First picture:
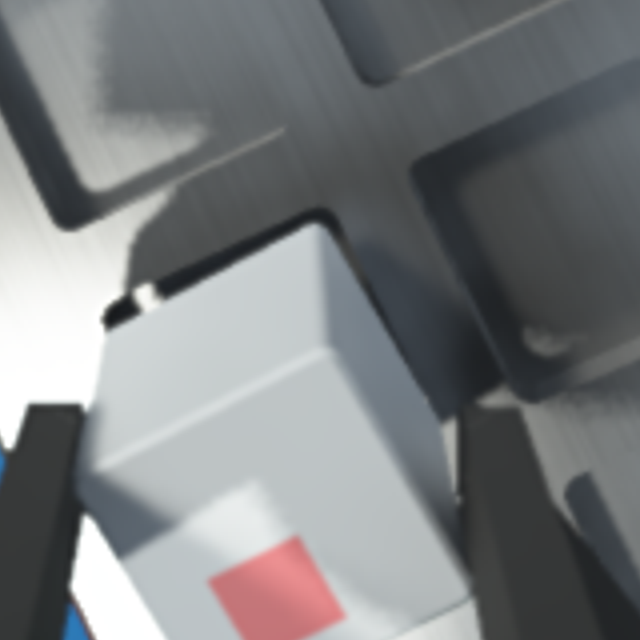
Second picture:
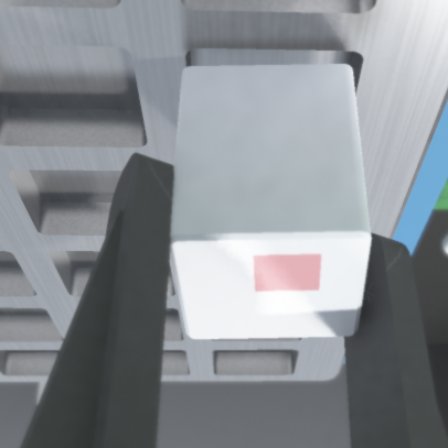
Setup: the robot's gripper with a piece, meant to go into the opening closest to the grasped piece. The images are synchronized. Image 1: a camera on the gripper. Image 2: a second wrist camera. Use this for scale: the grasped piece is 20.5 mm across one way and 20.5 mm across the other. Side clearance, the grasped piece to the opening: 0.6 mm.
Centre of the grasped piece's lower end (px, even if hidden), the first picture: (271,385)
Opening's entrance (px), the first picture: (268,375)
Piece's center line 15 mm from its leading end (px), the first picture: (271,467)
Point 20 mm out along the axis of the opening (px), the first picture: (243,441)
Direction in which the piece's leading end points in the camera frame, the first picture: [0.06, -0.17, 0.98]
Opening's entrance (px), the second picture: (271,104)
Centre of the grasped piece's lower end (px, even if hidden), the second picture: (268,124)
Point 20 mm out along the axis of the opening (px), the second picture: (274,239)
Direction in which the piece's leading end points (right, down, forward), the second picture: [-0.02, -0.80, 0.60]
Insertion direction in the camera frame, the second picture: [-0.02, -0.90, 0.44]
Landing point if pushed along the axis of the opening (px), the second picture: (268,103)
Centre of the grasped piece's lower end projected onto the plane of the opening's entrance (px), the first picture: (274,375)
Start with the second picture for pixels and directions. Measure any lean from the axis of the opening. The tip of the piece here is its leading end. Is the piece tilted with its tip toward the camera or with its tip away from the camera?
It's tilted 11° with its tip away from the camera.
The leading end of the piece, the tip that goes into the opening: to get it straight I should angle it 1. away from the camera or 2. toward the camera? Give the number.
2
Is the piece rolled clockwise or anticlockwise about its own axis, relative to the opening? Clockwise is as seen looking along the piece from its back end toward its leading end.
Anticlockwise
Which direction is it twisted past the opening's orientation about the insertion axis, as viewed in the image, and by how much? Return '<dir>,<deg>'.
counterclockwise,3
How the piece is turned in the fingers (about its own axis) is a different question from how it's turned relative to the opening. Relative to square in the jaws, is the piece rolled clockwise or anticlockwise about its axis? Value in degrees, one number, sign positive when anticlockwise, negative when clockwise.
29
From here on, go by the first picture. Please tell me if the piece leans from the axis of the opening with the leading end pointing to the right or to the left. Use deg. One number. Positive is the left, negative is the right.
5
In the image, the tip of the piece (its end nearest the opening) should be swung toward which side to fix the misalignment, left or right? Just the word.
right
